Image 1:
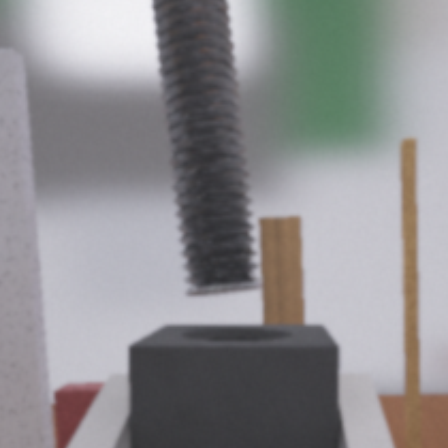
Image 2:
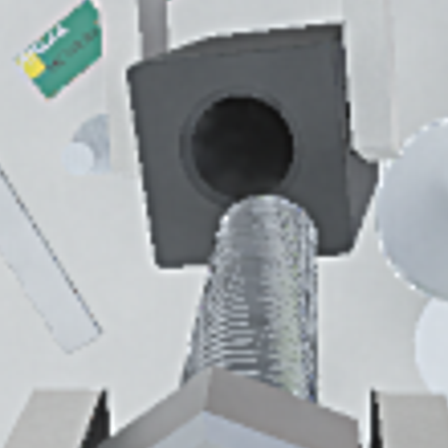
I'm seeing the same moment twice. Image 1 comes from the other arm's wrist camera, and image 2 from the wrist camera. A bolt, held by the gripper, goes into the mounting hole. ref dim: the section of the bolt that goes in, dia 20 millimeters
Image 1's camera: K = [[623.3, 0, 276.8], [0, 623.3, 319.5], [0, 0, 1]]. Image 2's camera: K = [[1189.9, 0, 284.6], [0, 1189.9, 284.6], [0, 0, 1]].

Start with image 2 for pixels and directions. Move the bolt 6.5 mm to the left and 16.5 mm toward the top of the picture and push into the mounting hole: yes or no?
No. Tilt the bolt's rear end 7° to the left and 4° toward the top of the picture, pivoting on its leading end. Then make that move, and push it straight in.

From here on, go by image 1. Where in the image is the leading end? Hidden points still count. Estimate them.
(223, 292)

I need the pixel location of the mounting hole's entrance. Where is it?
(237, 334)

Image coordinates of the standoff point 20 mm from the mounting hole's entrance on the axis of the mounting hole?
(237, 244)

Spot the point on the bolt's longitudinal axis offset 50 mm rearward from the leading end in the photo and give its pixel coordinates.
(200, 94)

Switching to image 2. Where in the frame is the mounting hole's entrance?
(240, 149)

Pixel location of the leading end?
(266, 241)

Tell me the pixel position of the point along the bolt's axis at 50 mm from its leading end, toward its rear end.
(254, 341)

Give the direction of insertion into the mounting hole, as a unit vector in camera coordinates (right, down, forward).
[0.15, -0.27, 0.95]

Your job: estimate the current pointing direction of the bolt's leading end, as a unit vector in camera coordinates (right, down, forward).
[0.02, -0.35, 0.94]

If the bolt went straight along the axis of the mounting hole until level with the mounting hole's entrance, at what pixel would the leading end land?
(272, 231)

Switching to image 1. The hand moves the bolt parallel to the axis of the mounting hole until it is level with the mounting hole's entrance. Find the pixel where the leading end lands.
(224, 326)
